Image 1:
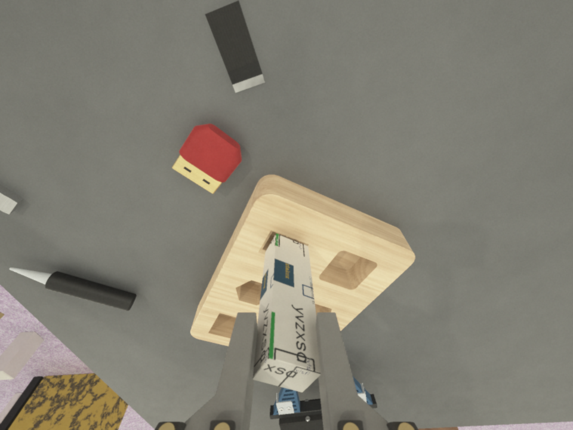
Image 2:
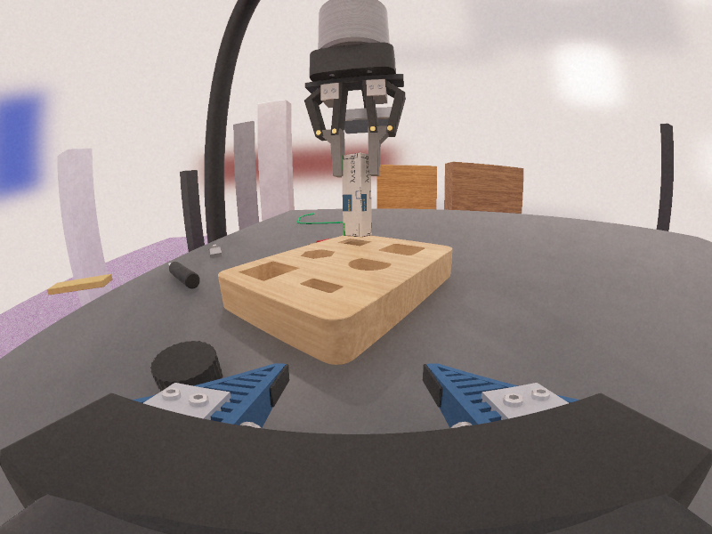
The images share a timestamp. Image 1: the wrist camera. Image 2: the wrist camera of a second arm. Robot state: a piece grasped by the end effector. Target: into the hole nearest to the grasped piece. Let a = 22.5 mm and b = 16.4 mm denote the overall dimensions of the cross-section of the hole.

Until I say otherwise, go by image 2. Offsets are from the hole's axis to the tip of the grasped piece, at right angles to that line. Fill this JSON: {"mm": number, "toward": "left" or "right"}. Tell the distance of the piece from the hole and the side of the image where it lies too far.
{"mm": 2.9, "toward": "right"}
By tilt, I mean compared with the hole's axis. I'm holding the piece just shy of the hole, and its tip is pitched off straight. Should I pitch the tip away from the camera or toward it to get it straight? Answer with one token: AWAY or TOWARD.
AWAY
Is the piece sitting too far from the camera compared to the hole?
Yes
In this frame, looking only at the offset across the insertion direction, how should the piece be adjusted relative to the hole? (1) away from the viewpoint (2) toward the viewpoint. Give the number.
2
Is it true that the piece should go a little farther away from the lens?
No
